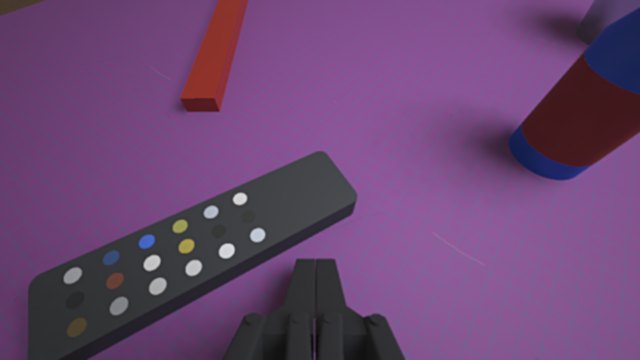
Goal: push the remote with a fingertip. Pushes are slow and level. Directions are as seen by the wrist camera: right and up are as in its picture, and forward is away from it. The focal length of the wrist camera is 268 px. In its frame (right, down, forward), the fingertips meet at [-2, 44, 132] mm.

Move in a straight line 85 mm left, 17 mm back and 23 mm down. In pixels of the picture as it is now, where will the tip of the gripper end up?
[116, 336]

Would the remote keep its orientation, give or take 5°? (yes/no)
yes

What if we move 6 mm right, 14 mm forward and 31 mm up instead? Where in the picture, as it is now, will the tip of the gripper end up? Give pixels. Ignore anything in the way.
[327, 203]

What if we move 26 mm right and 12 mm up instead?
[368, 244]
